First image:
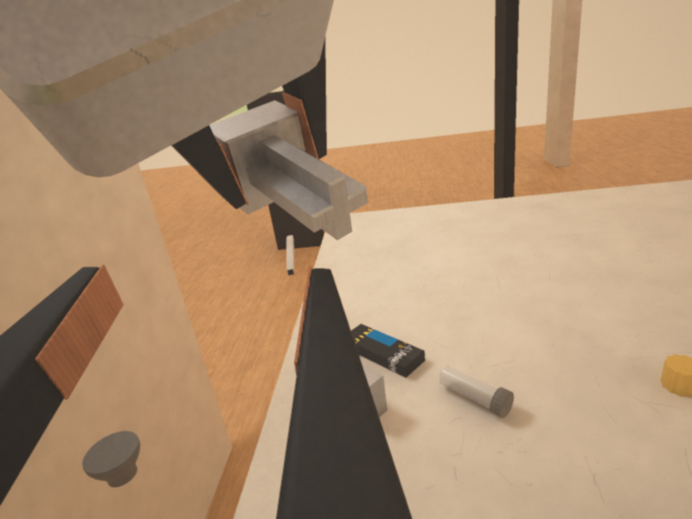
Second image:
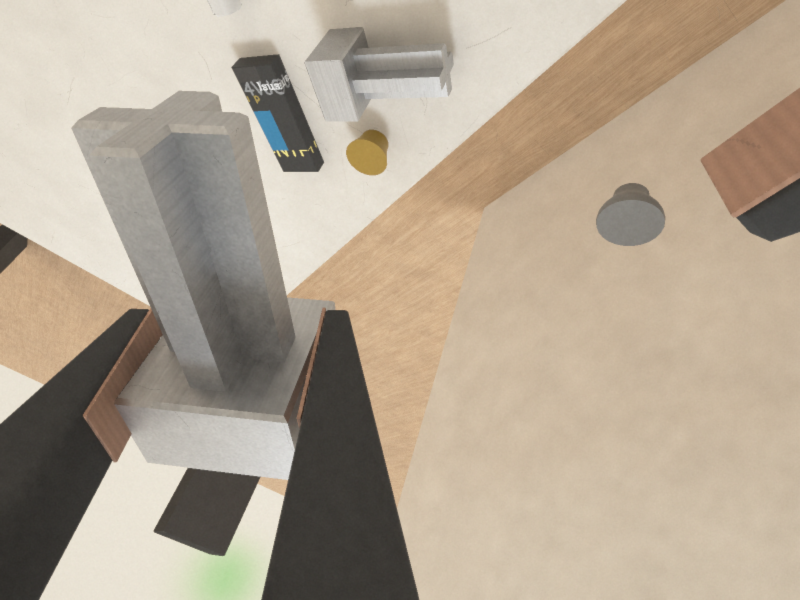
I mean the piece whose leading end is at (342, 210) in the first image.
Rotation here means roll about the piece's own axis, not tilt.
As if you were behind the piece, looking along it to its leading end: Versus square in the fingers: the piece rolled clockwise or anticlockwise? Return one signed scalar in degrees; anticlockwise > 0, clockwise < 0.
7

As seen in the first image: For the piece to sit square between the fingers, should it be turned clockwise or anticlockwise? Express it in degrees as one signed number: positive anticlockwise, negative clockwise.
7

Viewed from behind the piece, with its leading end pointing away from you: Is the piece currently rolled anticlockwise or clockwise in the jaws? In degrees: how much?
7° anticlockwise

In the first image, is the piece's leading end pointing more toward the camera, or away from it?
toward
